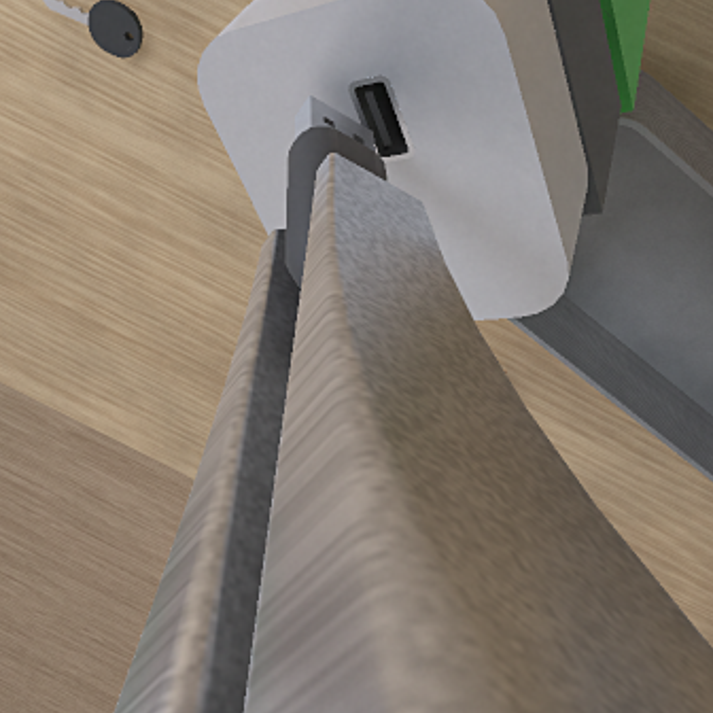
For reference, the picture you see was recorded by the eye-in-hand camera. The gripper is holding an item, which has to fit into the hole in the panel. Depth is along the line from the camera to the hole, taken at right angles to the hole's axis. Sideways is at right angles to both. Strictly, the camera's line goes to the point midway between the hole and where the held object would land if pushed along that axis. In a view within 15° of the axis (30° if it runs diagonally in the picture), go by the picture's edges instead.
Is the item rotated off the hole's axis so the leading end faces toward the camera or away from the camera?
Away
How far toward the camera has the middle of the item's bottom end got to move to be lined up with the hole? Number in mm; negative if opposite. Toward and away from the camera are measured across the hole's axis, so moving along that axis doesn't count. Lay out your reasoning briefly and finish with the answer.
Leading end at (334, 123), hole at (382, 120)
Gap along the axis ≈ 3.0 mm
Pushed straight in, it lands at (340, 114)
Its miss has a component of 17.5 px away from the camera
Scale that way ≈ 5.32 px/mm
Offset = 17.5 / 5.32 = 3.3 mm
Answer: 3.3
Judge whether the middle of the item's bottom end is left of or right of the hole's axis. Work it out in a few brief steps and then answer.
Leading end at (334, 123), hole at (382, 120)
Gap along the axis ≈ 3.0 mm
Pushed straight in, it lands at (340, 114)
Its miss has a component of 38.2 px left
Scale that way ≈ 6.32 px/mm
Offset = 38.2 / 6.32 = 6.0 mm
Answer: Left
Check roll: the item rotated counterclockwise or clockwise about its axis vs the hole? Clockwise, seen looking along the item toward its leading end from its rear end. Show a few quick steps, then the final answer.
Across its leading end, its midline runs from (302, 105) to (365, 142)
Matched to the hole, that would run from (319, 91) to (348, 154)
So it's rolled about 35° counterclockwise
Answer: Counterclockwise
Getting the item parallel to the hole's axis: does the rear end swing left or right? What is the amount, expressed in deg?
Left, 17°
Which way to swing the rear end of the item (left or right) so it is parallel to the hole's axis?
Left
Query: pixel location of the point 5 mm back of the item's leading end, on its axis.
(335, 139)
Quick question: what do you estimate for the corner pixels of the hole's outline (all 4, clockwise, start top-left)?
(353, 87), (383, 80), (410, 152), (380, 158)
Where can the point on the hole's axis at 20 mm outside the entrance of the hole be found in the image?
(341, 189)
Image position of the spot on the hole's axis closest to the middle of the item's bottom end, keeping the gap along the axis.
(376, 130)
